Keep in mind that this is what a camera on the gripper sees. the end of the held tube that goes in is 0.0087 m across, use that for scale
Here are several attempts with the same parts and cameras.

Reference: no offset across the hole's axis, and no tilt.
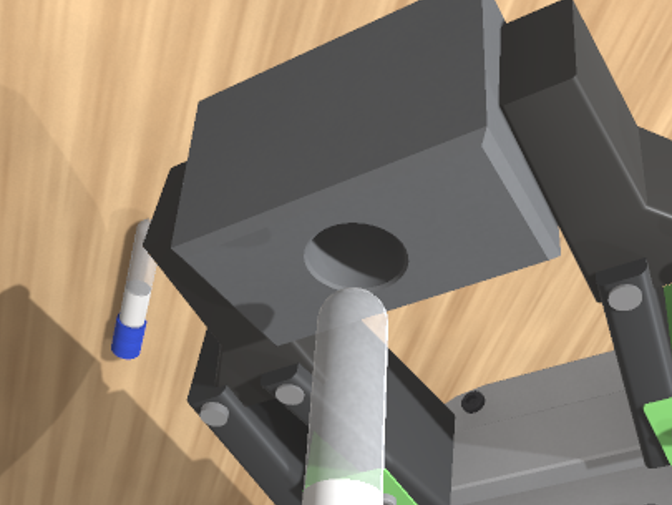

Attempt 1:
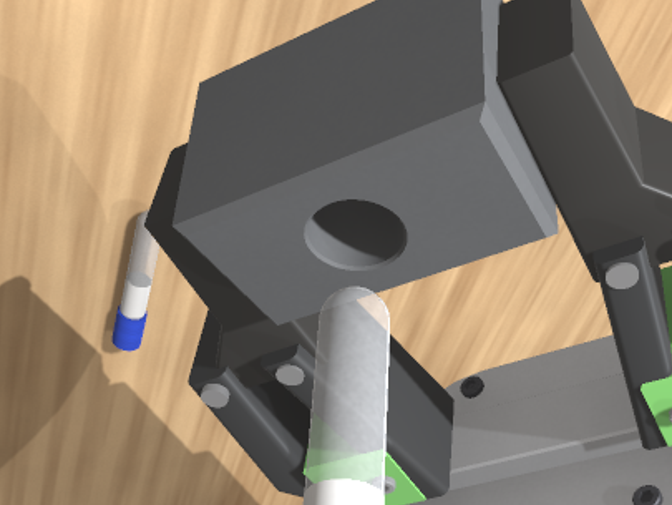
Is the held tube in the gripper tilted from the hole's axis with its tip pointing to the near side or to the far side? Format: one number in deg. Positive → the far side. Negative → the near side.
0

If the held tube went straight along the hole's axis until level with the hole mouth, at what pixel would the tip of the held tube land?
x=359, y=238

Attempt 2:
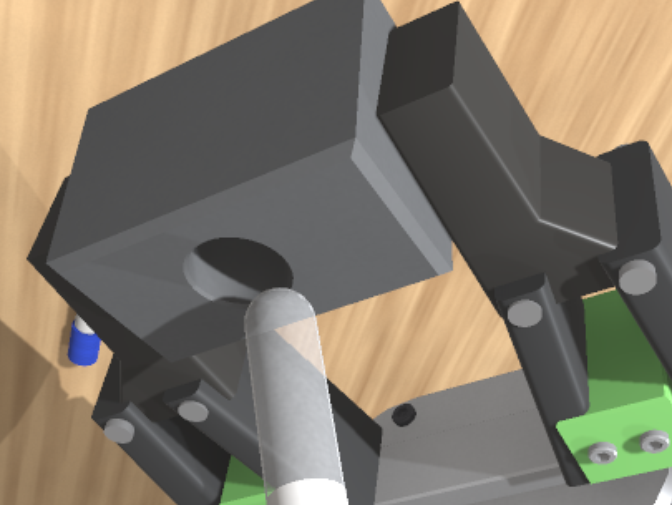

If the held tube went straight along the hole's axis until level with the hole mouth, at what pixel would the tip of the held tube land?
x=277, y=286

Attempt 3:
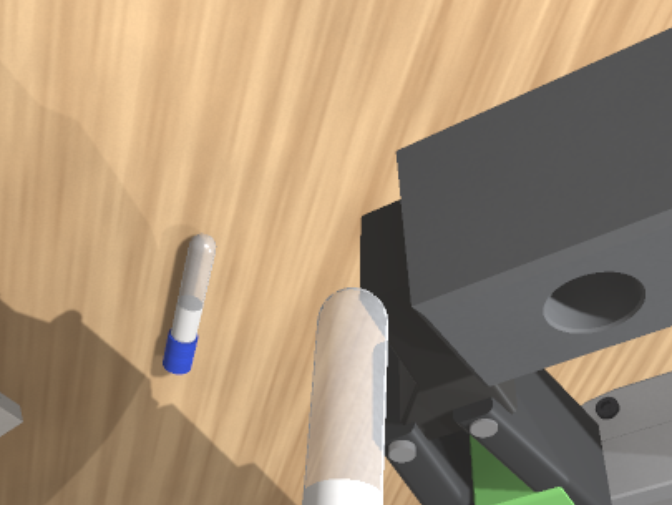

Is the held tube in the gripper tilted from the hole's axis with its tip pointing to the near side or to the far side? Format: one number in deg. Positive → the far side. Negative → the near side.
3

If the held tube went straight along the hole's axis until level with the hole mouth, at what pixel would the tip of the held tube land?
x=354, y=294

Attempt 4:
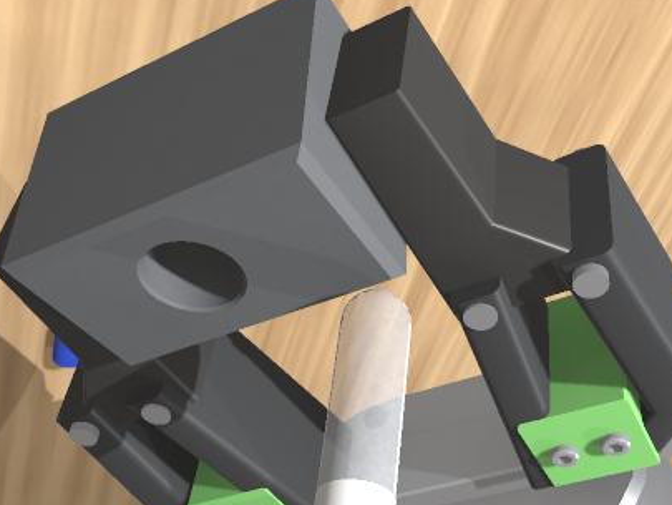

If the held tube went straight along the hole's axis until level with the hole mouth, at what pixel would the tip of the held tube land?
x=379, y=293

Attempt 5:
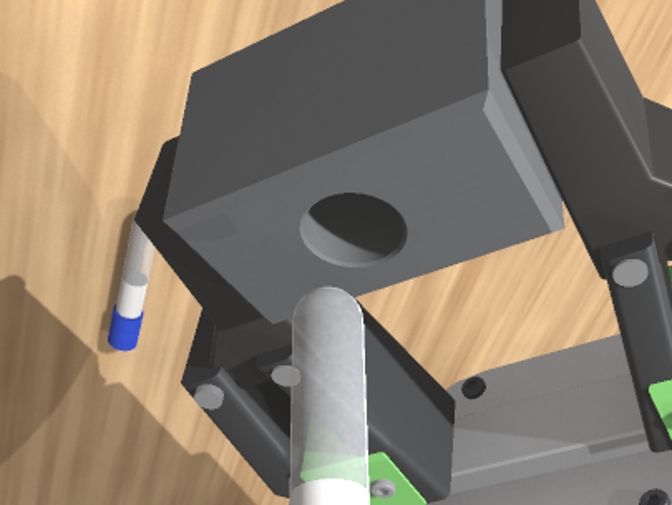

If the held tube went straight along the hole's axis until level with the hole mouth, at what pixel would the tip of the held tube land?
x=330, y=254

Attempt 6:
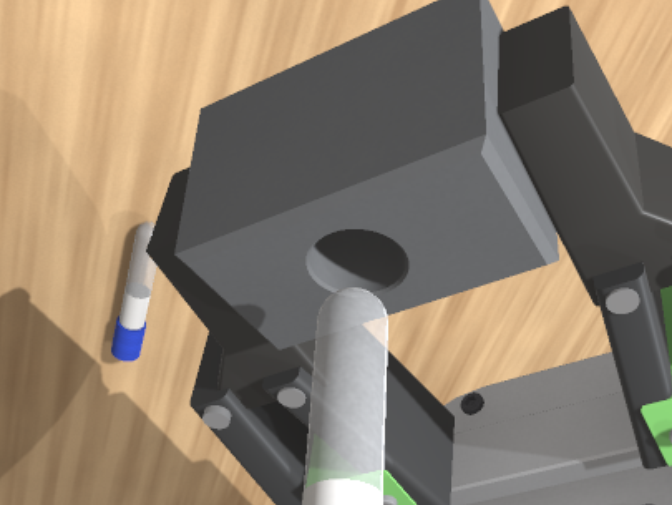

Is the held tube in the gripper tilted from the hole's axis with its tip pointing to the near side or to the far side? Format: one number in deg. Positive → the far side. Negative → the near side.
0

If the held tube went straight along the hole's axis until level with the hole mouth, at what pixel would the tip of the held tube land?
x=356, y=255

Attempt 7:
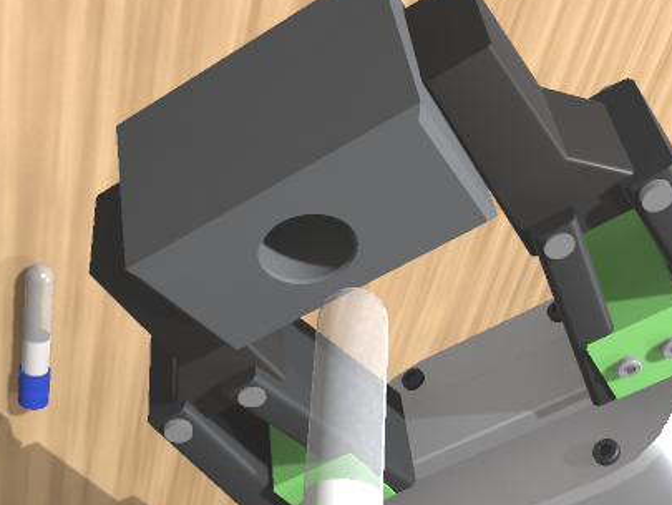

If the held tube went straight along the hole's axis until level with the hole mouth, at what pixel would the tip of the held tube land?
x=339, y=229
